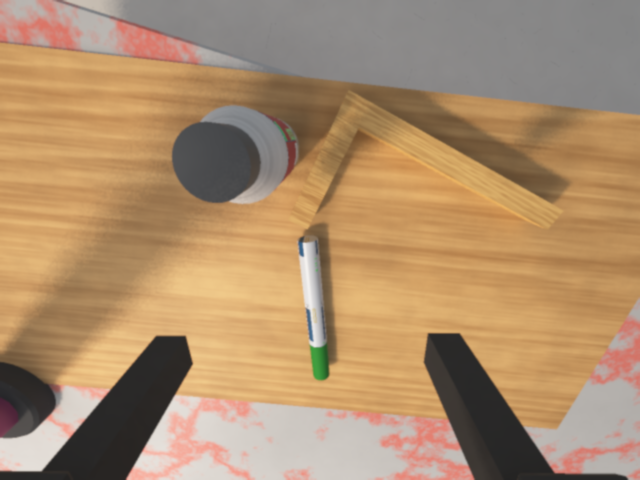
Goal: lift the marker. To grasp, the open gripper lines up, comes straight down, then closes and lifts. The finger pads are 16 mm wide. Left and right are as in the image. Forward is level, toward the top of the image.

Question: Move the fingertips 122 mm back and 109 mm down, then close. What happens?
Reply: It's held firmly, and lifts cleanly.

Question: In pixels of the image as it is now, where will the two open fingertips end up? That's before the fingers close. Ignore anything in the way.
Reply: (264, 363) and (368, 363)

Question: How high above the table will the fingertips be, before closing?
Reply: 4 mm

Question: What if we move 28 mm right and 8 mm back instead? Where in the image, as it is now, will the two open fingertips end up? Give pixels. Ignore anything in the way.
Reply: (257, 362) and (487, 360)

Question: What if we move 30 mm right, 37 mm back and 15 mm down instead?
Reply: (271, 382) and (462, 382)
